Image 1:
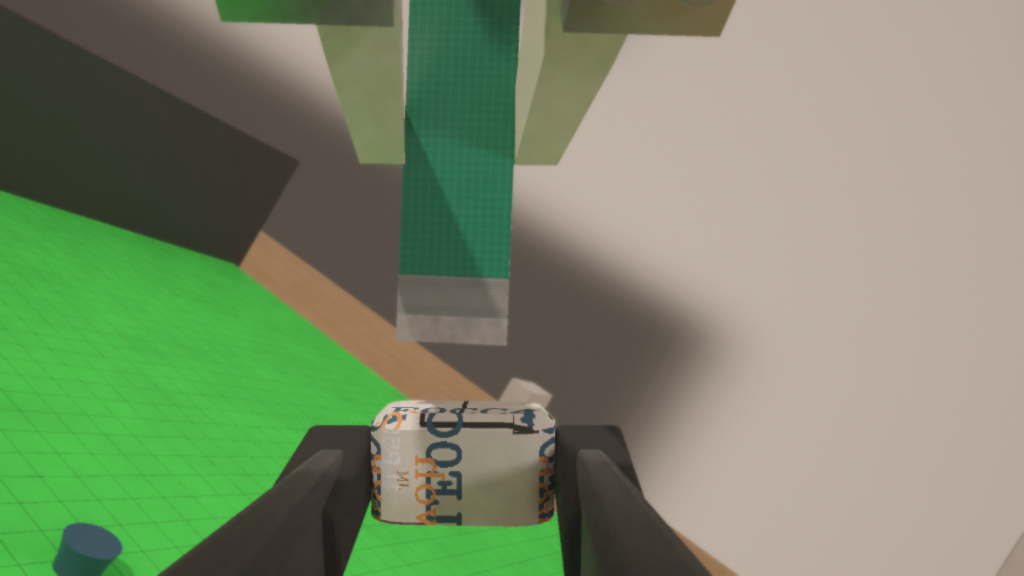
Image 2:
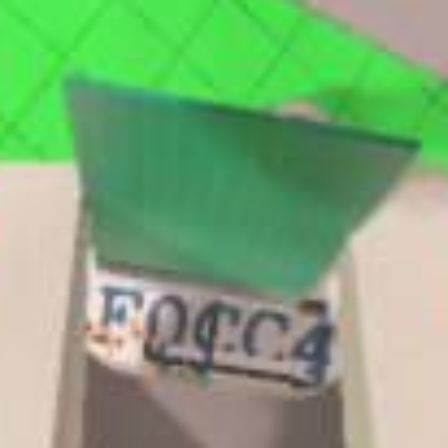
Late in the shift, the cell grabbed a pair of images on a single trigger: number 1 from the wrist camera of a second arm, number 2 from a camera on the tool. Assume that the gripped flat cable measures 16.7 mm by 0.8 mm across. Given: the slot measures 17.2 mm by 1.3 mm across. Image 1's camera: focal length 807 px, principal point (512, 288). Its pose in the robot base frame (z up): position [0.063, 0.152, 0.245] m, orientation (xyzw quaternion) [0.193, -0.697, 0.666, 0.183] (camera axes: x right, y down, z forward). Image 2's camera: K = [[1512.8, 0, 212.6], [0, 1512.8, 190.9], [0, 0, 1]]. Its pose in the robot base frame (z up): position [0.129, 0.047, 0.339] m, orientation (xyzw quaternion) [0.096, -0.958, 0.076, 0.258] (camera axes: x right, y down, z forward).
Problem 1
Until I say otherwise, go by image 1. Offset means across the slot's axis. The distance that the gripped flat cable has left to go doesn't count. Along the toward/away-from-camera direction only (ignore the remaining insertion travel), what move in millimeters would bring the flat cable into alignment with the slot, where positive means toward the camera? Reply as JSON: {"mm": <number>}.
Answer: {"mm": -1.3}
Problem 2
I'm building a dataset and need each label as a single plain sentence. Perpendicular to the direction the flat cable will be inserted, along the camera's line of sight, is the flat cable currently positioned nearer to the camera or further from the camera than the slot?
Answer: It is positioned nearer to the camera.
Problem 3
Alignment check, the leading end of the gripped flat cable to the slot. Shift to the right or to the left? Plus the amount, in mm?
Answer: Right, 3.4 mm
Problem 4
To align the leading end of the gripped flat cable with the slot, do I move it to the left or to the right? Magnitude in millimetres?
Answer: Right, 3.4 mm
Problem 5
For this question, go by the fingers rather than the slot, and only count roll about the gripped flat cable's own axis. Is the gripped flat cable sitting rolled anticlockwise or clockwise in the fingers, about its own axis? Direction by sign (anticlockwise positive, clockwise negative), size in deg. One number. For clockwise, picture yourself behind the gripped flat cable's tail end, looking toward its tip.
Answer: -10
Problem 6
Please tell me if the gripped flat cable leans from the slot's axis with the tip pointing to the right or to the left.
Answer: Left
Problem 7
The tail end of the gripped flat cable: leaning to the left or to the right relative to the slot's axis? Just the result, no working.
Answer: Right
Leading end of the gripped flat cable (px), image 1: (451, 342)
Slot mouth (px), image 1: (473, 406)
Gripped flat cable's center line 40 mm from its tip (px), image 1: (461, 75)
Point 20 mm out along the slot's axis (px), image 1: (473, 276)
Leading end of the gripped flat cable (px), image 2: (195, 291)
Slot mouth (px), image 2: (233, 294)
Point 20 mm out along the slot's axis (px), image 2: (239, 260)
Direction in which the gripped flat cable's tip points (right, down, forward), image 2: [-0.05, 0.20, 0.98]
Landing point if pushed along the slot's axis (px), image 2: (196, 306)
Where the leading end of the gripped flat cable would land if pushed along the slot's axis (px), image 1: (450, 408)
